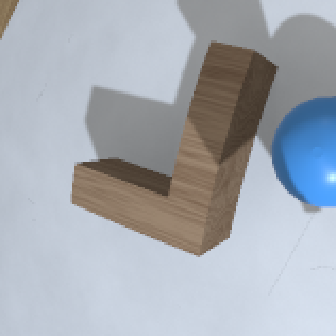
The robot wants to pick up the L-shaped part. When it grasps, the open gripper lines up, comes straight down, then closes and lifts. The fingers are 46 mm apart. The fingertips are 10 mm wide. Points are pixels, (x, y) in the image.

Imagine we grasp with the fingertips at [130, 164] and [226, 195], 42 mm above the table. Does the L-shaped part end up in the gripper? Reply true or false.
false
